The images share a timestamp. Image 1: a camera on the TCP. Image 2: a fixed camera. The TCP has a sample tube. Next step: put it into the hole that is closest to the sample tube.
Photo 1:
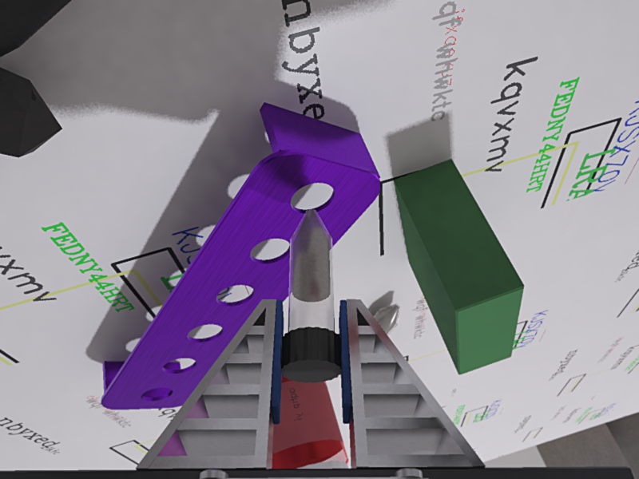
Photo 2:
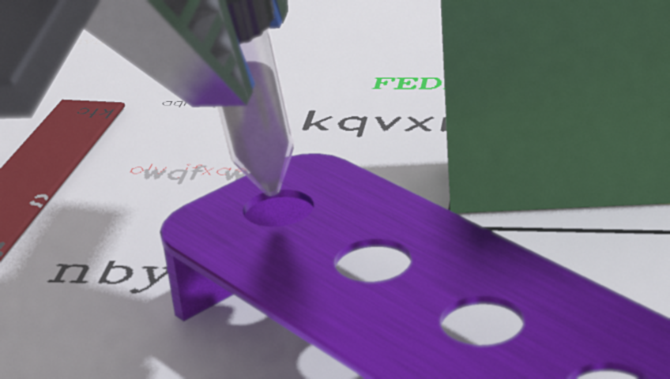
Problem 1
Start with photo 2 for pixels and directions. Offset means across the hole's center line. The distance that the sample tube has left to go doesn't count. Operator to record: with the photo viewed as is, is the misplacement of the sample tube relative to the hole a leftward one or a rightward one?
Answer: Leftward

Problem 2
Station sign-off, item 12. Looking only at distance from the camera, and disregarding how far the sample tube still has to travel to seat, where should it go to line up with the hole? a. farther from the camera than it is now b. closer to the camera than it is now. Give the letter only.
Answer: a

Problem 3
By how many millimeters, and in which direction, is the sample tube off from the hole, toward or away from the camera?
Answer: 2 mm toward the camera

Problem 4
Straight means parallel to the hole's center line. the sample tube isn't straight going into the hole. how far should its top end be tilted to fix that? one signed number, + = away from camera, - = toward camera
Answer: +14°

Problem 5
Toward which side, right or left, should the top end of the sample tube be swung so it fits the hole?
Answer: right
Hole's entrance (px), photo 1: (312, 198)
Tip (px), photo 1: (311, 211)
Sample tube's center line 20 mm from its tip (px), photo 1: (311, 270)
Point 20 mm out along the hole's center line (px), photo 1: (331, 252)
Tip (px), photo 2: (271, 190)
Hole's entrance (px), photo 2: (278, 207)
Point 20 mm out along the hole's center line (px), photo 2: (267, 113)
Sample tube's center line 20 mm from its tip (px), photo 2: (252, 110)
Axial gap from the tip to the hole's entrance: 5 mm
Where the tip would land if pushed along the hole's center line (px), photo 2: (274, 212)
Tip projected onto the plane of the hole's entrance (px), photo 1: (307, 199)

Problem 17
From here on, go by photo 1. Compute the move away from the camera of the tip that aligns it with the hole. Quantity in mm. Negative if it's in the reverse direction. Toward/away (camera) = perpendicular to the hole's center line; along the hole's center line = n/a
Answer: 1

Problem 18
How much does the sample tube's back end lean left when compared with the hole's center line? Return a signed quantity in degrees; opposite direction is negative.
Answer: 15

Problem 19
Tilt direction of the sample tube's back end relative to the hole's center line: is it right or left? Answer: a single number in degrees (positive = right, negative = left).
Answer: -15
